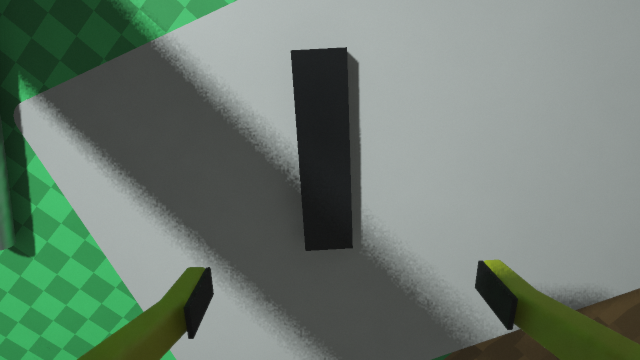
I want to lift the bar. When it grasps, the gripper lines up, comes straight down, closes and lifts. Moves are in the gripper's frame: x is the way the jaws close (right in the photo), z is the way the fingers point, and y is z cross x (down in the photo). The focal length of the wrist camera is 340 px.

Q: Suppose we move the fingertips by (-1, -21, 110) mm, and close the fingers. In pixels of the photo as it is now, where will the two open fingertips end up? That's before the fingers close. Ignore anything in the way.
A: (255, 152) and (399, 149)

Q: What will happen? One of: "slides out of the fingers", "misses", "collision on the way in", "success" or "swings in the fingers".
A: success
